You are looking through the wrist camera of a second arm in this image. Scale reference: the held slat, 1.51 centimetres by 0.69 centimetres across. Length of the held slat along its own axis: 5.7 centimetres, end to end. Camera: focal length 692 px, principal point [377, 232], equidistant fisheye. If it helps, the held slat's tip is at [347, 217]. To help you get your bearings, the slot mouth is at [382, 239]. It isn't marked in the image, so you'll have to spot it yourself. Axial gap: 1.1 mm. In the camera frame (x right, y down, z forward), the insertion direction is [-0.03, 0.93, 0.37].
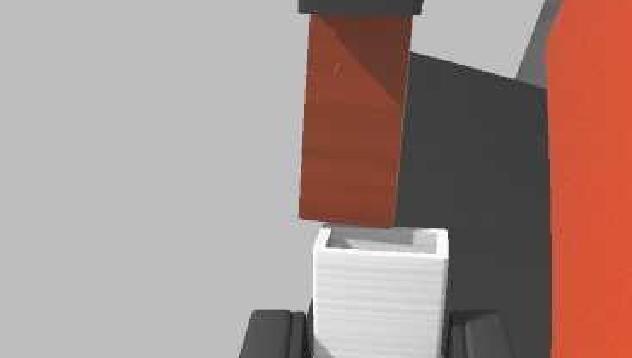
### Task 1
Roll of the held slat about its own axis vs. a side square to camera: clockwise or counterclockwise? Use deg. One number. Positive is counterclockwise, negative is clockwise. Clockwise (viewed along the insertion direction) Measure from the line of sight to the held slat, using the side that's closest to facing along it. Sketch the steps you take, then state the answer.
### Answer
Across its leading end, its midline runs from [302, 212] to [393, 222]
Square to the camera, that would run from [301, 214] to [393, 220]
So it's rolled about 5° clockwise
Final answer: -5

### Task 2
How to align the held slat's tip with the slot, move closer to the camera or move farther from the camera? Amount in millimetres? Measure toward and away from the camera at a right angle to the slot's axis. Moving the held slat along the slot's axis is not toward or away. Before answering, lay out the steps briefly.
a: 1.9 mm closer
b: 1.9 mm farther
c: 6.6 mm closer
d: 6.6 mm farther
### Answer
Leading end at [347, 217], slot at [382, 239]
Gap along the axis ≈ 1.1 mm
Pushed straight in, it lands at [347, 223]
Its miss has a component of 15.3 px farther from the camera
Scale that way ≈ 2.32 px/mm
Offset = 15.3 / 2.32 = 6.6 mm
Final answer: c

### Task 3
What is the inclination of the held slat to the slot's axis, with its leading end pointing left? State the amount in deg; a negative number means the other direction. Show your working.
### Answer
Leading end at [347, 217]
30 mm back along its center line: [361, 33]
If it were straight, that would be at [351, 33]
The difference has a component of 10.0 px right
At about 6.55 px/mm, that's 10.0 / 6.55 = 1.5 mm
Its rear end leans asin(1.5 / 30) = 3° that way, so its leading end points left
Final answer: 3

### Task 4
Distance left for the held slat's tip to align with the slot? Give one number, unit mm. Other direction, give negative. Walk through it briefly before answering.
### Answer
Leading end at [347, 217], slot at [382, 239]
Gap along the axis ≈ 1.1 mm
Pushed straight in, it lands at [347, 223]
Its miss has a component of 35.9 px left
Scale that way ≈ 6.24 px/mm
Offset = 35.9 / 6.24 = 5.8 mm
Final answer: -5.8
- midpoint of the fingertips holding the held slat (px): [367, 6]
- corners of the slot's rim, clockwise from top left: [332, 226], [437, 232], [437, 254], [324, 247]
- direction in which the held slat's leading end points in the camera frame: [-0.08, 0.93, 0.35]
